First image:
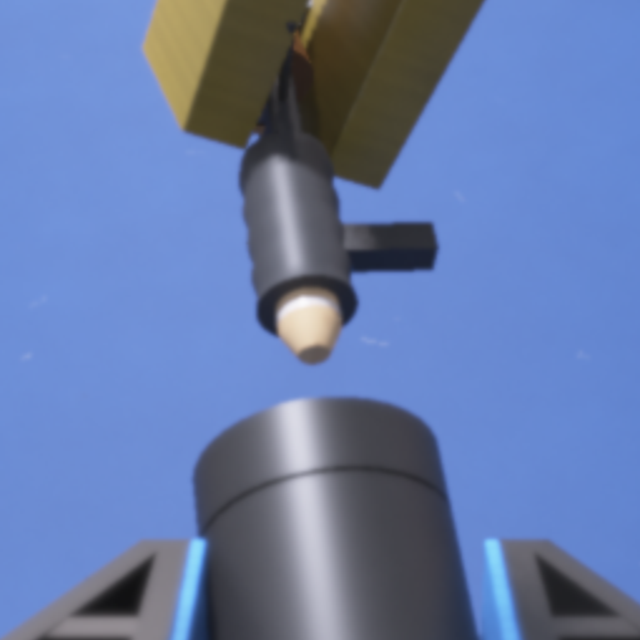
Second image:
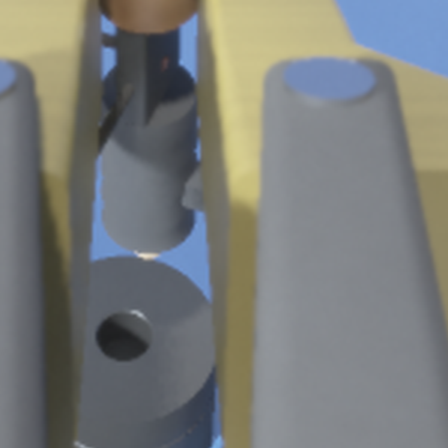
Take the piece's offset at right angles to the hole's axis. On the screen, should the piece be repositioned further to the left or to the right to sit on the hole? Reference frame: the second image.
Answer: It should be repositioned further to the left.
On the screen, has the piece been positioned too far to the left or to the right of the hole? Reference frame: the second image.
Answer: It has been positioned too far to the right.
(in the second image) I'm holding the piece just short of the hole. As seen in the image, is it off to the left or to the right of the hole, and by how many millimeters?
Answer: To the right, 2.5 mm
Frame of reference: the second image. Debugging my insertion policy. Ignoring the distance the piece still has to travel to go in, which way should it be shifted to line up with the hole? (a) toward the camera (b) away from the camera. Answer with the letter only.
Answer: a
